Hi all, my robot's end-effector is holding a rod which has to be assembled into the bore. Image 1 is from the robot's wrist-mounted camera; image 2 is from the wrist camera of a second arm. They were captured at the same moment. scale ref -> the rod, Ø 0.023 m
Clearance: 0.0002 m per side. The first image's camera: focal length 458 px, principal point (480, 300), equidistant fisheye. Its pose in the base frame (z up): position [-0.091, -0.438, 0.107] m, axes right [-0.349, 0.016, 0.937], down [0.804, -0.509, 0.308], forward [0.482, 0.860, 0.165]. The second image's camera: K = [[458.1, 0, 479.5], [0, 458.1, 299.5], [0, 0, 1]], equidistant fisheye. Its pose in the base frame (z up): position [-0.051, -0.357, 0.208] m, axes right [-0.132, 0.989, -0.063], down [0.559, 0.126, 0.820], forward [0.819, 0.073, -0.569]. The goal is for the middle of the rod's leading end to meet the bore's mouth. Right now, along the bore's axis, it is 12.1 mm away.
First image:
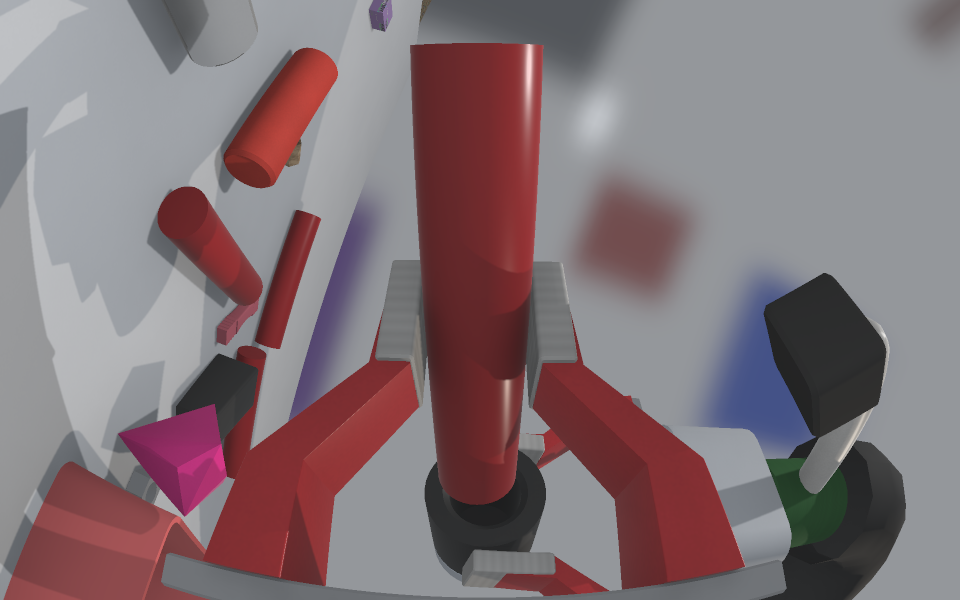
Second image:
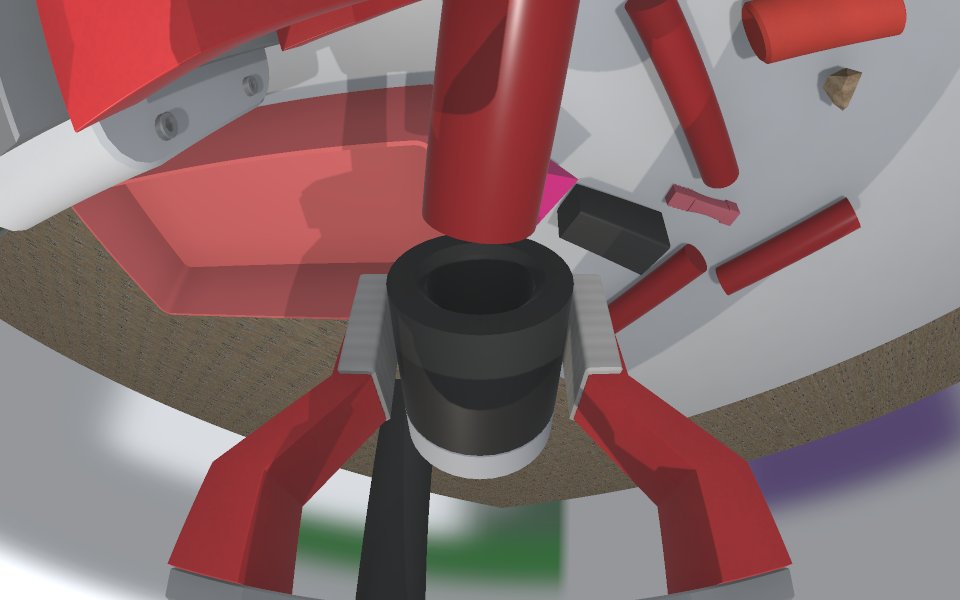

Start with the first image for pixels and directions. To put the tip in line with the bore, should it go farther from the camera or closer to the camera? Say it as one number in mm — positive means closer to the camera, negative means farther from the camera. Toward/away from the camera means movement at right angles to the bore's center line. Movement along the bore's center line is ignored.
-0.2
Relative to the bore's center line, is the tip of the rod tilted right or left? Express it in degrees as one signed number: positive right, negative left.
1
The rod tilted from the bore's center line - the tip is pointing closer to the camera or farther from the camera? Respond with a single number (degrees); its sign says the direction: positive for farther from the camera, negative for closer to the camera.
-7
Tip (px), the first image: (477, 473)
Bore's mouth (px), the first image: (485, 490)
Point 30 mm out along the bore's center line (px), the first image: (488, 440)
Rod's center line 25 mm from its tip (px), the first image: (476, 416)
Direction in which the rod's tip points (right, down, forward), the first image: [0.00, 0.85, 0.52]
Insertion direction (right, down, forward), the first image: [-0.01, 0.78, 0.63]
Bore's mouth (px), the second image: (479, 274)
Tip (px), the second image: (479, 216)
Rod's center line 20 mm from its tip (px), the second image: (493, 118)
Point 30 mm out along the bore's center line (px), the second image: (479, 132)
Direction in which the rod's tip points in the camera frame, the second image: [-0.13, 0.81, 0.57]
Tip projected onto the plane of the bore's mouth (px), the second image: (479, 267)
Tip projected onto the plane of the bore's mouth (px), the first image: (476, 491)
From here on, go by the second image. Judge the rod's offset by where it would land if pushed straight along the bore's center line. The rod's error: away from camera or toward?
Away from the camera.
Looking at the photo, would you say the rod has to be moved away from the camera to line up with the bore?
No
